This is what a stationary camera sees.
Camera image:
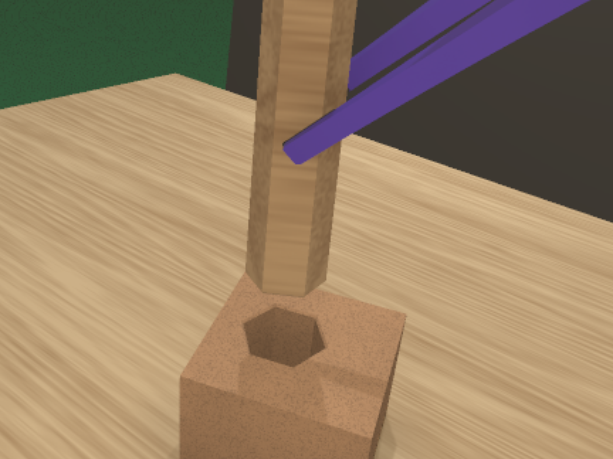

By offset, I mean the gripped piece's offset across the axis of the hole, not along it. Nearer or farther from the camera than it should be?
nearer

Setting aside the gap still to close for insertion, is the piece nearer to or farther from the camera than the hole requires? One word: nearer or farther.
nearer

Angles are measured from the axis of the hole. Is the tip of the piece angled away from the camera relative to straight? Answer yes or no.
no

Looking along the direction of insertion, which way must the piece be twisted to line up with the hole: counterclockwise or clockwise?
clockwise

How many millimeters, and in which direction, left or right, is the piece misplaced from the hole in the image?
1.7 mm, left

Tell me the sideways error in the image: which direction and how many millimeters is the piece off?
Left, 1.7 mm
